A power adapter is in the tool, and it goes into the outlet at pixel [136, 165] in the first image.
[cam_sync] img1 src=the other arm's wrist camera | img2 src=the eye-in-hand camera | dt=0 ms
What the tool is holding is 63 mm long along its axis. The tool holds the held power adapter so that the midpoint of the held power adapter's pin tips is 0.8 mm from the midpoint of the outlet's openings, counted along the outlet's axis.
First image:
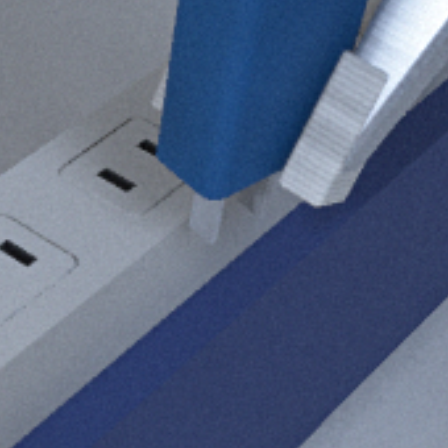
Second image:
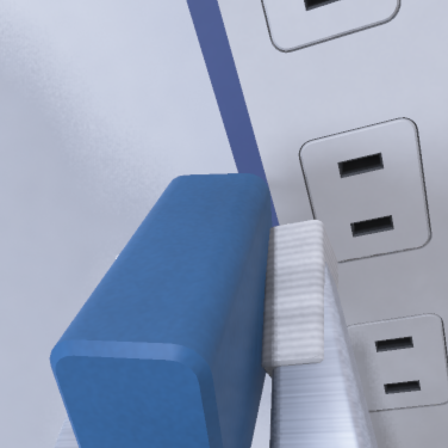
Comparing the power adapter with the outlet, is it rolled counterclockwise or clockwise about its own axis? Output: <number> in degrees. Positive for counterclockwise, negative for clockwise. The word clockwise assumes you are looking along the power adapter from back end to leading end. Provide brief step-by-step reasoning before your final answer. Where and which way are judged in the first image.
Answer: Across its leading end, its midline runs from (216, 212) to (237, 231)
Matched to the outlet, that would run from (213, 214) to (239, 229)
So it's rolled about 11° clockwise
=> -11
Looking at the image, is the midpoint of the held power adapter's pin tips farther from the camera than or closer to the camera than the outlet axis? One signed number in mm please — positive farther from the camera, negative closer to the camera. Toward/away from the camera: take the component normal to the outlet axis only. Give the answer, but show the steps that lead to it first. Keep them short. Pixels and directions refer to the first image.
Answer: The first image: leading end at (226, 222), outlet at (136, 165)
The second image: leading end at (241, 214), outlet at (366, 196)
Let g be the gap along the axis, d the offset away from the first image's camera, and s the offset to the right in the first image
s ≈ 19.2 mm
In the first image it looks -9.0 mm out along the axis: 0.79 g + 0.61 d - 0.03 s = -9.0
In the second image it looks -24.4 mm across the axis (right is positive): 0.6 d - 0.8 s = -24.4
Solving: g = 1.0 mm, d = -15.1 mm
=> -15.1
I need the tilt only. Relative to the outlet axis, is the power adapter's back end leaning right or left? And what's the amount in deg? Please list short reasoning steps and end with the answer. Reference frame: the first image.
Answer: Leading end at (226, 222)
30 mm back along its center line: (255, 89)
If it were straight, that would be at (250, 87)
The difference has a component of 4.4 px right
At about 5.78 px/mm, that's 4.4 / 5.78 = 0.8 mm
Its back end leans asin(0.8 / 30) = 2° that way, so its leading end points left
=> right, 2 degrees
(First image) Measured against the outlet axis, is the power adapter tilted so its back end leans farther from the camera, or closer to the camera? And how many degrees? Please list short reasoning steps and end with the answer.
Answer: If it were straight, the power adapter would be seen about 50° from end-on
It's seen about 49° from end-on
Its back end leans 50 - 49 = 1° closer to the camera, so its leading end points farther from the camera
=> closer, 1 degree
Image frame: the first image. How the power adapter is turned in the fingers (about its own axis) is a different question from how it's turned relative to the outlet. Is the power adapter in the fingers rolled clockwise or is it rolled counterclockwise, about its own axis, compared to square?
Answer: clockwise
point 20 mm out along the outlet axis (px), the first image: (145, 78)
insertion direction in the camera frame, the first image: [-0.04, 0.60, 0.80]
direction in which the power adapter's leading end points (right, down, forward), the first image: [-0.06, 0.58, 0.81]
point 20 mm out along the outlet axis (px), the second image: (371, 245)
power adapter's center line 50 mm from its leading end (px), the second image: (177, 379)
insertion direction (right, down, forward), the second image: [0.17, -0.55, 0.82]
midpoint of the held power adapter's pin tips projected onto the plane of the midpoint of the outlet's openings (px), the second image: (242, 212)
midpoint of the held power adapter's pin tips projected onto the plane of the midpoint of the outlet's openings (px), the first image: (226, 225)
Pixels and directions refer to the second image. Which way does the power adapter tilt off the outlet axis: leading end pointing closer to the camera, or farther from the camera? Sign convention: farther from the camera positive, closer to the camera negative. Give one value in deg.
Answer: -1
